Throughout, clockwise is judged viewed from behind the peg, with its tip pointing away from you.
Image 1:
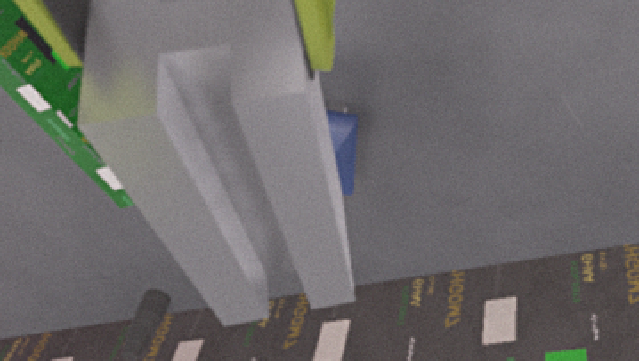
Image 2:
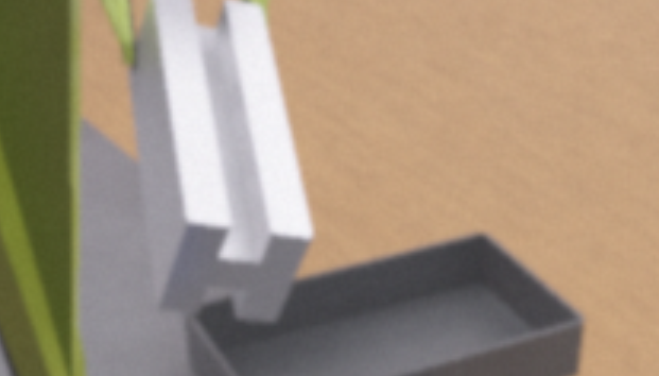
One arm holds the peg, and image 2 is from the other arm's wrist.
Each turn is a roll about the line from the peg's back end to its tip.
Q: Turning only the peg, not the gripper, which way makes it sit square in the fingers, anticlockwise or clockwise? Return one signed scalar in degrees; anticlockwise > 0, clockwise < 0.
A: -11.6
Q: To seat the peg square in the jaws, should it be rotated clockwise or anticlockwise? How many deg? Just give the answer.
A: clockwise, 11.6°
